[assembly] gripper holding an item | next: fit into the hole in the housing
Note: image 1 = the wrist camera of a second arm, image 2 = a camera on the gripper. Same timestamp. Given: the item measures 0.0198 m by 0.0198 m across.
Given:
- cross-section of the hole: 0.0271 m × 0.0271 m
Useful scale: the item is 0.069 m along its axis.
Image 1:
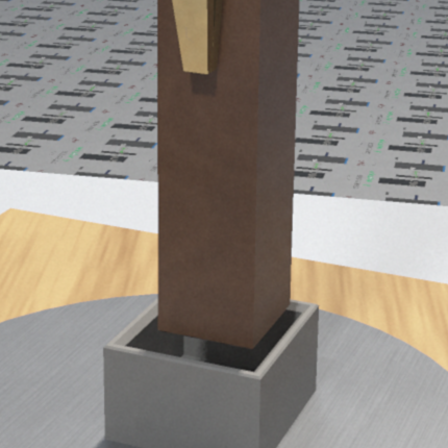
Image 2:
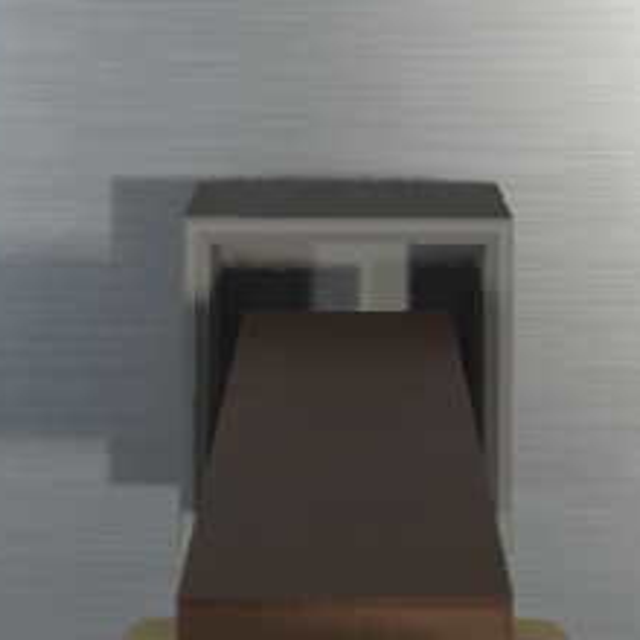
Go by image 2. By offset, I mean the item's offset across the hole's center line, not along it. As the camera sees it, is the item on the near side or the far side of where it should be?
the far side
